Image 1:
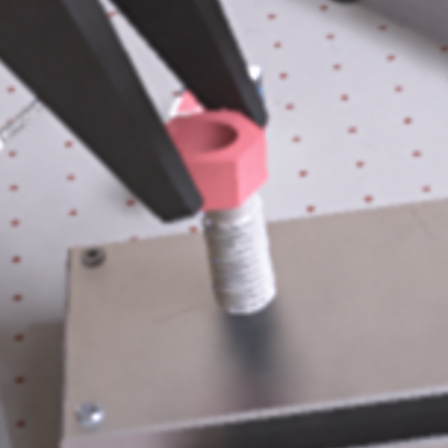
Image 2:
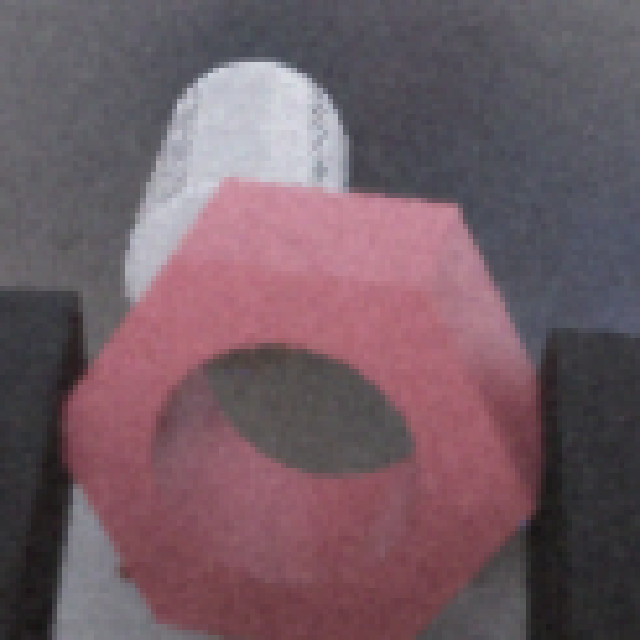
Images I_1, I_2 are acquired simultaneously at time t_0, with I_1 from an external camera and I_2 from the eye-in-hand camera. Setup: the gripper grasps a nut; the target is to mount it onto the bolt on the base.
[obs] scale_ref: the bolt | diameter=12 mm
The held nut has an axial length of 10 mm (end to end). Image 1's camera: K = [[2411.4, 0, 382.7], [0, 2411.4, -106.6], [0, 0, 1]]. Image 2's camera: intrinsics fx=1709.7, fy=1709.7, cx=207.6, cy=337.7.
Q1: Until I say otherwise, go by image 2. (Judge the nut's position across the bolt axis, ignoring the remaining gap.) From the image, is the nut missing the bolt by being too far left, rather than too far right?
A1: No
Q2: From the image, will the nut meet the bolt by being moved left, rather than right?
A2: Yes
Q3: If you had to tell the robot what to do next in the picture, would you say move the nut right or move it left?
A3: I'd say move it left.
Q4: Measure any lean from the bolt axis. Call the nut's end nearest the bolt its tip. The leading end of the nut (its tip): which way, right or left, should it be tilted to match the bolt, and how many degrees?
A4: Left, 9°
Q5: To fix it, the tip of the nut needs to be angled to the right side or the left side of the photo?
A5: It needs to be angled to the left side.
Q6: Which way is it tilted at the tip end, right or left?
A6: right
